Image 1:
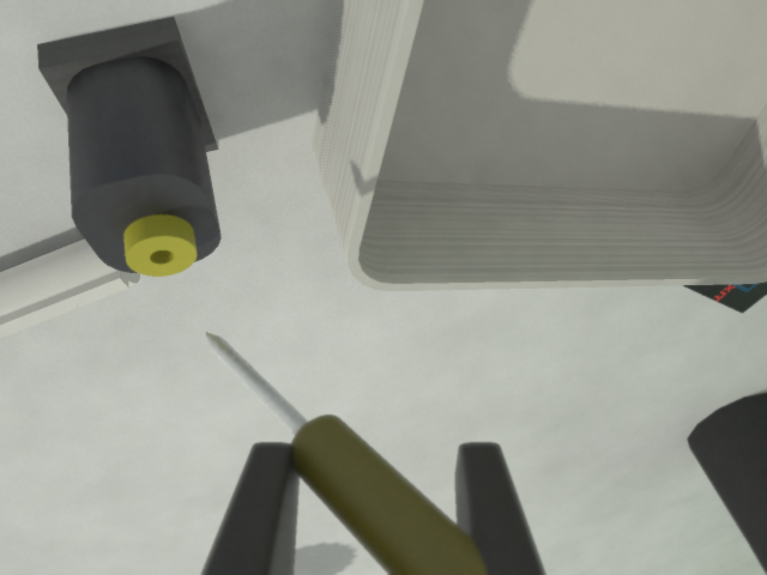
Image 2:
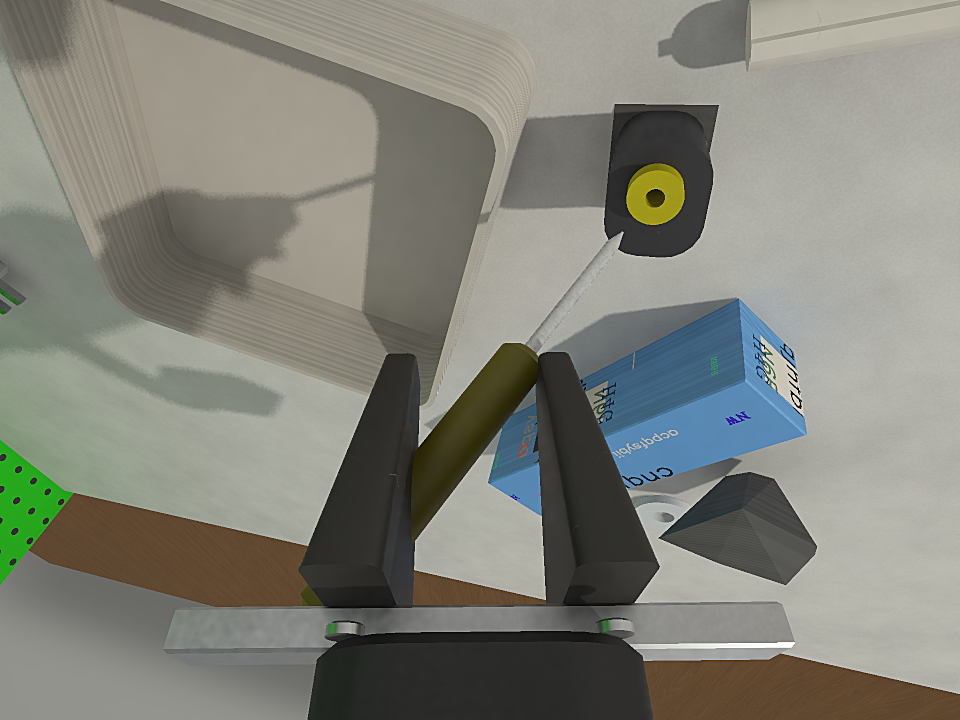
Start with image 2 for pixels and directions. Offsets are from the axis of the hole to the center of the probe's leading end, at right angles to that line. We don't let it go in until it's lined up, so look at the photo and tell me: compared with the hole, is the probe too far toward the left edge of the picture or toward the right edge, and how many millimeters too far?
Toward the left edge, 6.7 mm

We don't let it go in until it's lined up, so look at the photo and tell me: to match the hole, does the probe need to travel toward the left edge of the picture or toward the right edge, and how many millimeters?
Toward the right edge, 6.7 mm

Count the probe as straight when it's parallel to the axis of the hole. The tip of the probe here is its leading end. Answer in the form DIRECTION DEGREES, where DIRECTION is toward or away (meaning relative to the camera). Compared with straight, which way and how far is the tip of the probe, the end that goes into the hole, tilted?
toward 24

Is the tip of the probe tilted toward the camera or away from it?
toward

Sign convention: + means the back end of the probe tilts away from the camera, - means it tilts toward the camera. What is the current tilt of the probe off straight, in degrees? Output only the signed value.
+24

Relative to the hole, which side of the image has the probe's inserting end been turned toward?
Right
